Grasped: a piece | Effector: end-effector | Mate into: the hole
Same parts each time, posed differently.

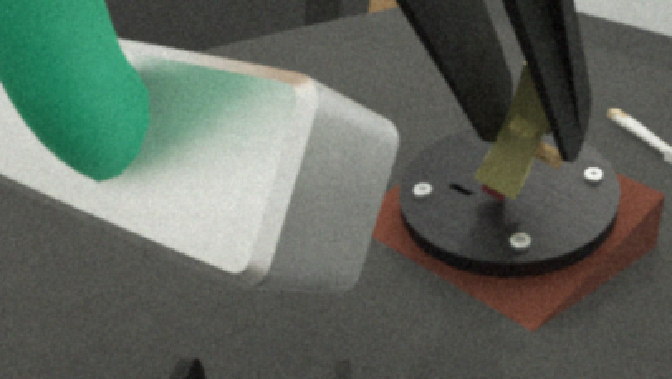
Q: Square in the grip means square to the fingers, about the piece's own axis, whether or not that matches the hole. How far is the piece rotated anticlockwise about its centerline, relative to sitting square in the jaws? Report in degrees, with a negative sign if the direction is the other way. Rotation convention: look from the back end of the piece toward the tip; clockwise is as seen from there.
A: 2

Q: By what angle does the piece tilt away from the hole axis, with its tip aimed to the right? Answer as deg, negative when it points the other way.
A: -17

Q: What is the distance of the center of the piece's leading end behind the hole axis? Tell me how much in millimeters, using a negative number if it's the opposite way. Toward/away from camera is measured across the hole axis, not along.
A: -5.0

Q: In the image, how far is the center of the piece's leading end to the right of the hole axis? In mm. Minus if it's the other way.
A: 9.6
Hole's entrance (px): (461, 188)
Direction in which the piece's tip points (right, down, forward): [-0.14, 0.61, 0.78]

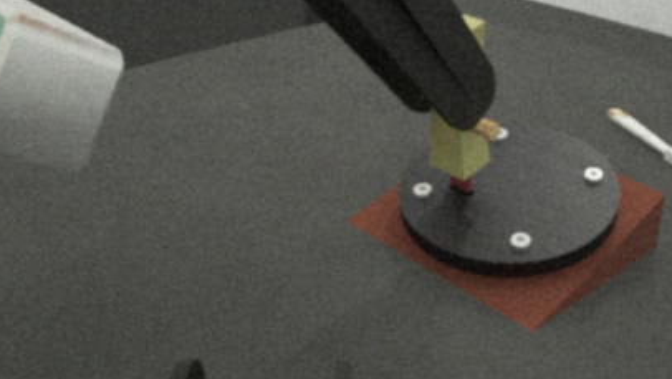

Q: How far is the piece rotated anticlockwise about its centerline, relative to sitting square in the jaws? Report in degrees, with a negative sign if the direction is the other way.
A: 0

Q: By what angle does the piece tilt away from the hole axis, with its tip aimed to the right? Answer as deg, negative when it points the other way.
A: 0

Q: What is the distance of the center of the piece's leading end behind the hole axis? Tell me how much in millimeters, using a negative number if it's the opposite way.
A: 0.0

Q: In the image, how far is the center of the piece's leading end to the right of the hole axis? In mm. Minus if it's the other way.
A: 0.0
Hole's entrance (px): (461, 188)
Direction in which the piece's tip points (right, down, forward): [0.13, 0.79, 0.60]
